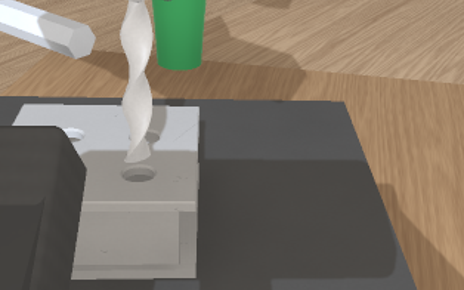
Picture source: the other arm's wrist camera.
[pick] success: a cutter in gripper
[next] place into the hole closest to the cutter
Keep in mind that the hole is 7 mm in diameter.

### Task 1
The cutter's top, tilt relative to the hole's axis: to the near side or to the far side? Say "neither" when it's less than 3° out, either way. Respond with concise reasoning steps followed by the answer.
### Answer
If it were straight, the cutter would be seen about 62° from end-on
It's seen about 55° from end-on
Its top leans 62 - 55 = 7° to the near side, so its bottom points to the far side
So: near side
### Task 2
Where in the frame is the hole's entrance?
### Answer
(138, 173)
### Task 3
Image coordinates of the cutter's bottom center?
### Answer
(137, 157)
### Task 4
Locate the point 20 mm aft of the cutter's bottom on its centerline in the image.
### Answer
(136, 77)
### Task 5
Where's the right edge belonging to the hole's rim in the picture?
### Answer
(154, 172)
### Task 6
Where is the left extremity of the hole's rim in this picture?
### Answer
(122, 173)
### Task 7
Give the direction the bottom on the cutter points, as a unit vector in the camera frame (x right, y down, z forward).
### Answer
[-0.10, 0.85, 0.52]
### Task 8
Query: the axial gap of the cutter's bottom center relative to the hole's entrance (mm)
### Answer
3.9
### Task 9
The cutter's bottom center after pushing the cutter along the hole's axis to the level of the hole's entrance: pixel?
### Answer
(138, 173)
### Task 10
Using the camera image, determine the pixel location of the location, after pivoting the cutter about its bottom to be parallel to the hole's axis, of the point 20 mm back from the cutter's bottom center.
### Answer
(134, 72)
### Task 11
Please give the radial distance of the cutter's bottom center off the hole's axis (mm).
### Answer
0.1
